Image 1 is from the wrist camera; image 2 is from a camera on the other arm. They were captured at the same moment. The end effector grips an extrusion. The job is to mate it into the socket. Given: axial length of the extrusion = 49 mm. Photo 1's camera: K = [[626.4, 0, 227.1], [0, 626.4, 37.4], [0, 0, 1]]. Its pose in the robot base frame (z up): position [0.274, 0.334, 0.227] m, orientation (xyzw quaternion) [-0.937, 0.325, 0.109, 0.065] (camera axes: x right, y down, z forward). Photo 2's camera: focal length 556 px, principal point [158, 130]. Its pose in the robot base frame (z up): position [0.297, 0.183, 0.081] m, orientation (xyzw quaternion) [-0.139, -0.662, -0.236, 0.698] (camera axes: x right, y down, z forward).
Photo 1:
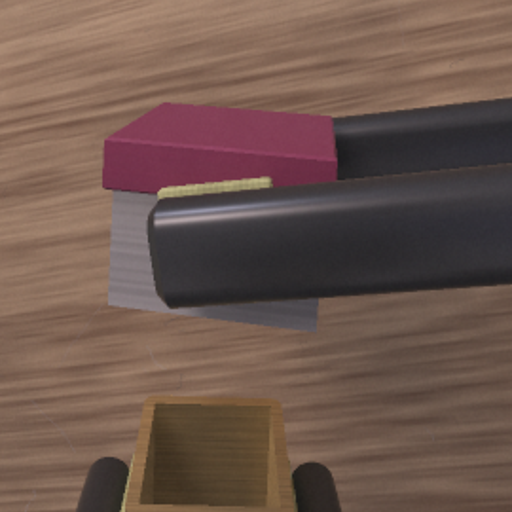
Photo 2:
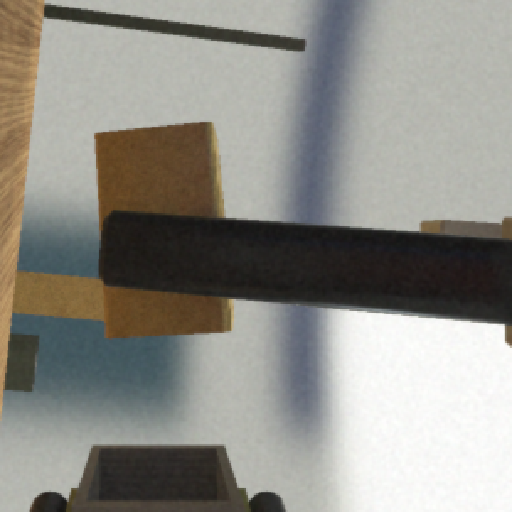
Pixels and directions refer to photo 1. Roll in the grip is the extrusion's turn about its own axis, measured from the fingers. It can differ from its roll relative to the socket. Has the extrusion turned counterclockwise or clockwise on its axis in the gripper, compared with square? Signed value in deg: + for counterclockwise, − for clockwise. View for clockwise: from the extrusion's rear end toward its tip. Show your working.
Across its tip, its midline runs from [135, 448] to [287, 452]
Square in the fingers, that would run from [135, 448] to [287, 452]
So it's rolled about 0°
Answer: 0

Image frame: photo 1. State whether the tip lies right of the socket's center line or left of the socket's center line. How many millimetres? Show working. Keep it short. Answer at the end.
Tip at [211, 450], socket at [225, 273]
Gap along the axis ≈ 34.1 mm
Pushed straight in, it lands at [221, 282]
Its miss has a component of 3.8 px left
Scale that way ≈ 5.06 px/mm
Offset = 3.8 / 5.06 = 0.8 mm
Answer: left, 0.8 mm

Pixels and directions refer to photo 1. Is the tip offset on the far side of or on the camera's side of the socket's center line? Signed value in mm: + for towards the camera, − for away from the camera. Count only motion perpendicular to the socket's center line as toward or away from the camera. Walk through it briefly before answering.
Photo 1: tip at [211, 450], socket at [225, 273]
Photo 2: tip at [174, 324], socket at [158, 471]
Let g be the gap along the axis, d the offset away from photo 1's camera, and s the offset to the right in photo 1
s ≈ -0.7 mm
In photo 1 it looks 32.8 mm out along the axis: 0.91 g - 0.41 d = 32.8
In photo 2 it looks 4.3 mm across the axis (right is positive): -0.99 d - 0.13 s = 4.3
Solving: g = 34.1 mm, d = -4.3 mm
Answer: 4.3

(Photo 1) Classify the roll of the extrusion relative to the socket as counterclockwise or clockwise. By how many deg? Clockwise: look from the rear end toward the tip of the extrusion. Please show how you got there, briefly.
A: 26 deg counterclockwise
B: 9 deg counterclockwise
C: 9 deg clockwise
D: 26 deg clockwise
Across its tip, its midline runs from [135, 448] to [287, 452]
Matched to the socket, that would run from [138, 439] to [287, 461]
So it's rolled about 9° clockwise
Answer: C

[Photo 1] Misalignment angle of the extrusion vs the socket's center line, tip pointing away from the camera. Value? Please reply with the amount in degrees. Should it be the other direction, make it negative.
-4

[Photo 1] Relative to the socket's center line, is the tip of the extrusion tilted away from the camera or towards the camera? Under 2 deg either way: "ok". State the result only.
towards
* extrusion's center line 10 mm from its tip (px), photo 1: [210, 495]
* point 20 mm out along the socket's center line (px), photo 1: [219, 369]
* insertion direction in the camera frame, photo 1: [0.06, -1.00, -0.06]
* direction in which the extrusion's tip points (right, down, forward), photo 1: [0.03, -0.99, -0.13]
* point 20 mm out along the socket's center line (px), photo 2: [158, 383]
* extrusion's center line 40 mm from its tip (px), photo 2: [162, 169]
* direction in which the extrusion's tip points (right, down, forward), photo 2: [0.08, 0.98, -0.18]
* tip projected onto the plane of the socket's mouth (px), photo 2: [175, 471]

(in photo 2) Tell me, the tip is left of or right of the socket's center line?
right

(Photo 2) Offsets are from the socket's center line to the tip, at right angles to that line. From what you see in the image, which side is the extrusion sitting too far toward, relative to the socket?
The right

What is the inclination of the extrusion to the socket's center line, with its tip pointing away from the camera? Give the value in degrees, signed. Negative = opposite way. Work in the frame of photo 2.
1
